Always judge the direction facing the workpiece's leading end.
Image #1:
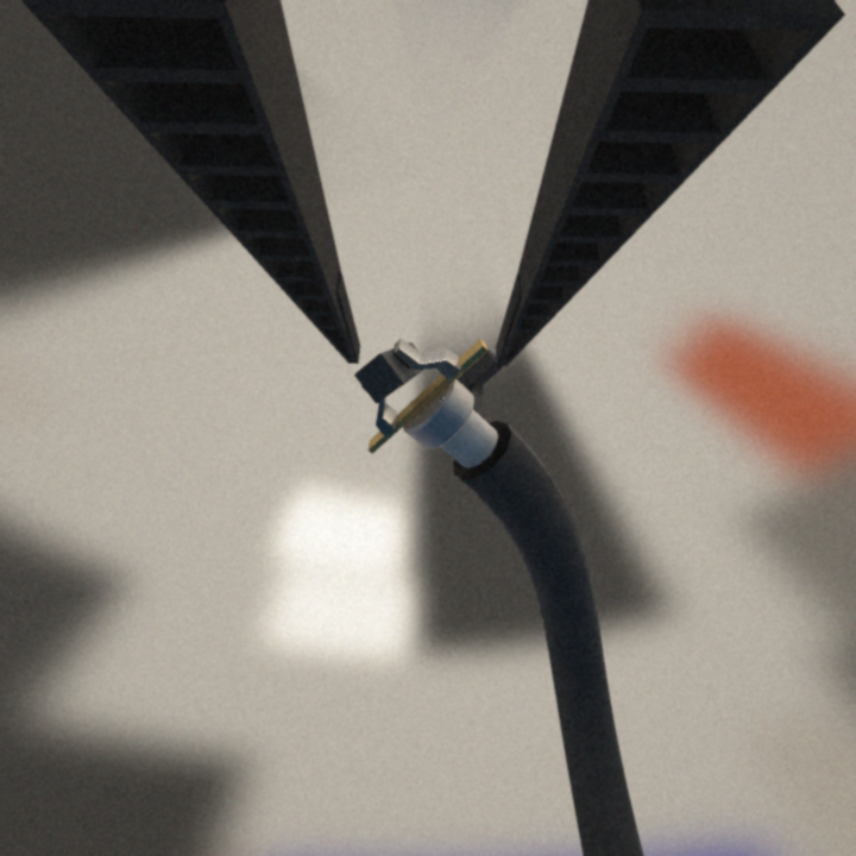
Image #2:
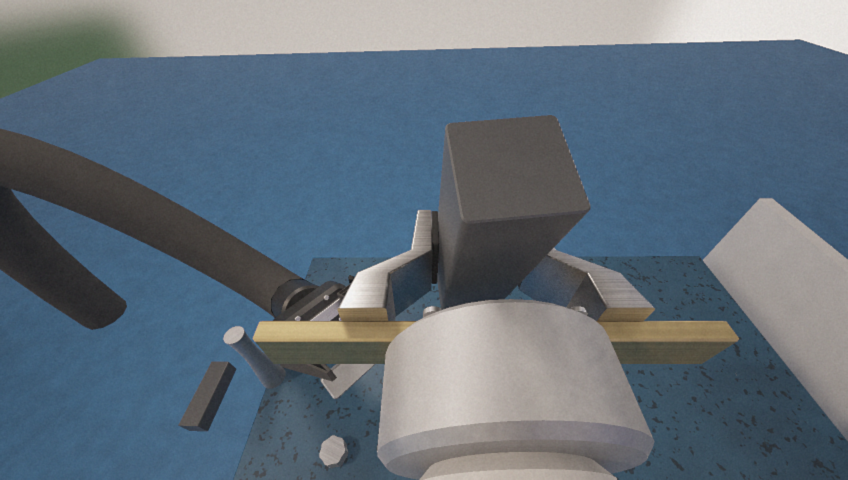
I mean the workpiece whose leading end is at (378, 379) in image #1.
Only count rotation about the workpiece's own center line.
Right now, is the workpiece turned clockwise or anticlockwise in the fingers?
Clockwise
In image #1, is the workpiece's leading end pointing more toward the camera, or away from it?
Toward
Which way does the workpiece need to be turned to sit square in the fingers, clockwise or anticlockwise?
Anticlockwise
